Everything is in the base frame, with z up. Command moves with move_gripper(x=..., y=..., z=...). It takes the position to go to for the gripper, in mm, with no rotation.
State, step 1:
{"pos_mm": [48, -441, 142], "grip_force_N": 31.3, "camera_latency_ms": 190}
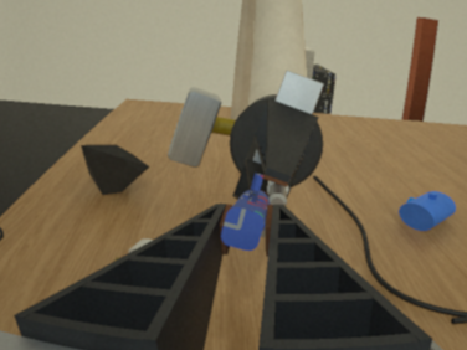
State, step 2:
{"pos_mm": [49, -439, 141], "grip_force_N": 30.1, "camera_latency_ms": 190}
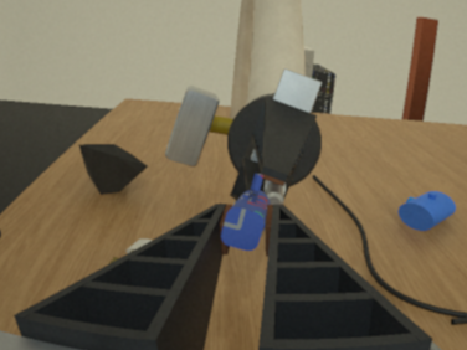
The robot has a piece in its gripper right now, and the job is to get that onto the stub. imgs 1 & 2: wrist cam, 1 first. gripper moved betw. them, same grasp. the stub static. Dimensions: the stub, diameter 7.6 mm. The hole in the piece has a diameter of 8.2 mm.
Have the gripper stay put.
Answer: move_gripper(x=49, y=-439, z=141)
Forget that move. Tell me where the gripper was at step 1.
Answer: [48, -441, 142]
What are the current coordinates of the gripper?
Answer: [49, -439, 141]
